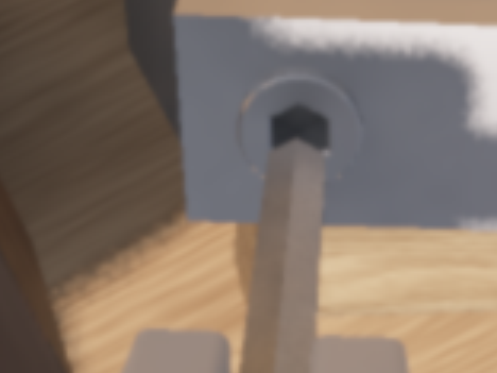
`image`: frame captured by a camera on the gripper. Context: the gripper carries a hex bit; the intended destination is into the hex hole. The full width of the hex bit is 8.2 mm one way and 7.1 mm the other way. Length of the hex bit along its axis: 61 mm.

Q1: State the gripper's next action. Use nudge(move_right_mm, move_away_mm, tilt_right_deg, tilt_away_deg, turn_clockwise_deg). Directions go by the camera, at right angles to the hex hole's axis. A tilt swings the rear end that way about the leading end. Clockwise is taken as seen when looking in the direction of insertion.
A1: nudge(0.0, 0.1, 1, -1, 0)
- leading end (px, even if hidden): [297, 166]
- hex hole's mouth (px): [299, 135]
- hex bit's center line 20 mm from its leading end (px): [288, 254]
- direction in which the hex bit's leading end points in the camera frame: [-0.02, -0.65, 0.76]
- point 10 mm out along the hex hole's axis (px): [297, 172]
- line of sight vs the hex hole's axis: 27°
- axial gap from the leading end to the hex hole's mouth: 8.7 mm
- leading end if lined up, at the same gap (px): [297, 167]
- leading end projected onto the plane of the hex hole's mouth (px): [299, 134]
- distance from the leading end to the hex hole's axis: 0.1 mm
